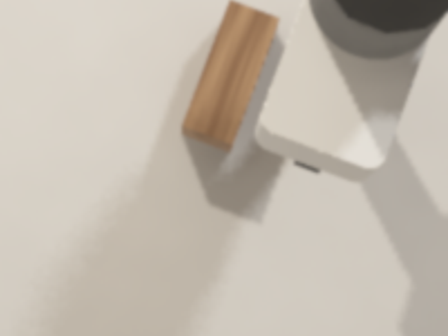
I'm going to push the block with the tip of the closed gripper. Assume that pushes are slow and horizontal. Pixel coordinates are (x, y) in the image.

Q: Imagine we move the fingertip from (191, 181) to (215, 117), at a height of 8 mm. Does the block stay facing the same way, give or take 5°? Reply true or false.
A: true
